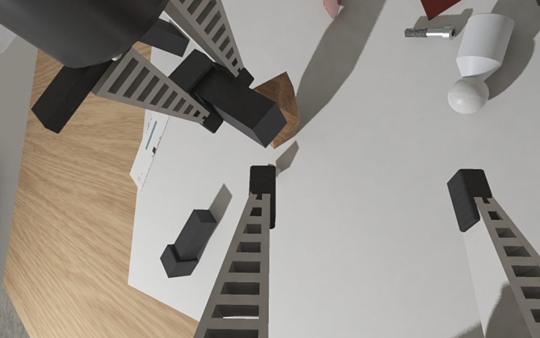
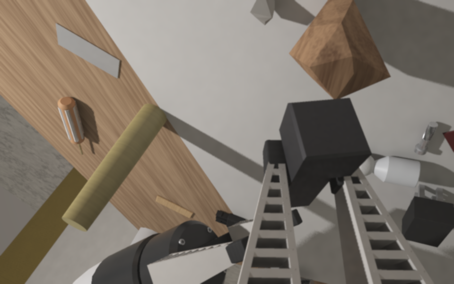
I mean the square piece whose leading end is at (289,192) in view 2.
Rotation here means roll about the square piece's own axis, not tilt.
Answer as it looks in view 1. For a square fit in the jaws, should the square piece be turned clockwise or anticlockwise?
Anticlockwise
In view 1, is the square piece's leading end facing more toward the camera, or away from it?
Toward
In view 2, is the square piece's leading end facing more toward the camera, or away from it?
Away
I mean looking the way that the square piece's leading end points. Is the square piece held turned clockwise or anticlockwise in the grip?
Anticlockwise
